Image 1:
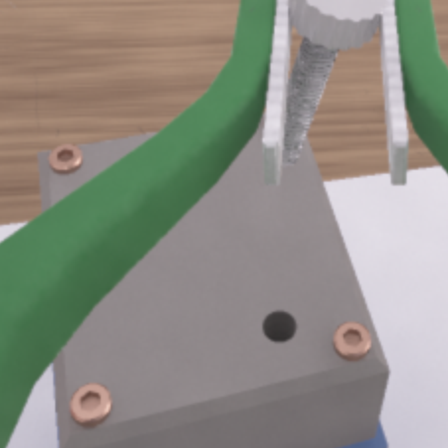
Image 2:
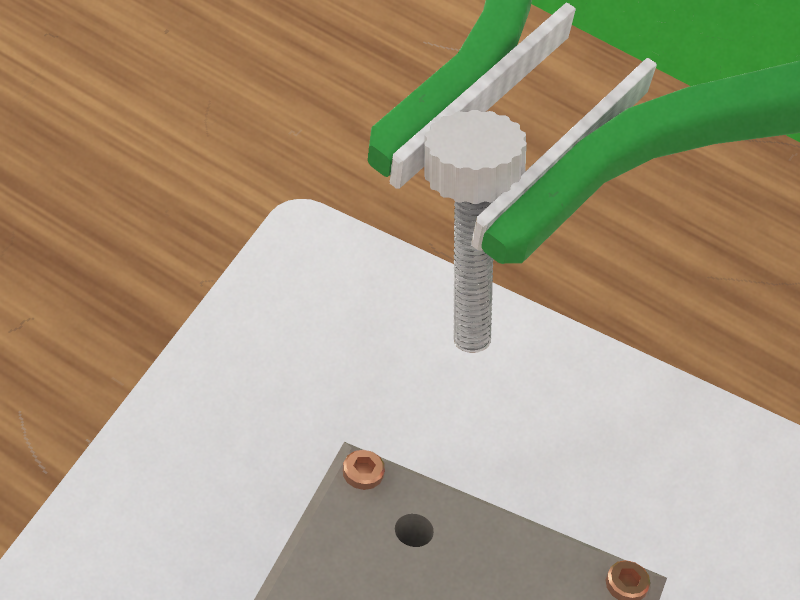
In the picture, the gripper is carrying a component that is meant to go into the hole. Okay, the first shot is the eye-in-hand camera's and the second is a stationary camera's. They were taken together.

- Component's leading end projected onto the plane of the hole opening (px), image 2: (422, 536)
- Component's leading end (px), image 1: (281, 154)
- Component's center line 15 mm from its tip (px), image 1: (306, 83)
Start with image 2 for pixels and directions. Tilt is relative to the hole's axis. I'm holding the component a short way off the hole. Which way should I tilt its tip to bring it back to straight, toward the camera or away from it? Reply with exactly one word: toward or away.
away
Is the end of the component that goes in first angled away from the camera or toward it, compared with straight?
toward
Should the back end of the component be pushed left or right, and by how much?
Right, 10°
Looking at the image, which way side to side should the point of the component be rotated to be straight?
Left
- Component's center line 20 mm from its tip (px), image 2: (474, 221)
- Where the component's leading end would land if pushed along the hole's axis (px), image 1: (270, 326)
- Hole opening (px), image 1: (279, 326)
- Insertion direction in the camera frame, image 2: [-0.13, 0.66, 0.74]
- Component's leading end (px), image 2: (472, 341)
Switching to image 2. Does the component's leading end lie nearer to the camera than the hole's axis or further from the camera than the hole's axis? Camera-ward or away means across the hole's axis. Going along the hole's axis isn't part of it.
Nearer
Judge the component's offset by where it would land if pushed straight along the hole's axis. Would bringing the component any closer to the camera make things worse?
Yes
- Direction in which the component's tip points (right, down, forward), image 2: [0.02, 0.75, 0.66]
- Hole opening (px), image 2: (414, 530)
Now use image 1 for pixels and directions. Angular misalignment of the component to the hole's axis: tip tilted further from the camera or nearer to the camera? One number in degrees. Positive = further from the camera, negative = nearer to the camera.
-1
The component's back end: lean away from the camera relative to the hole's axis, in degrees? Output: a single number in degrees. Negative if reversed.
1
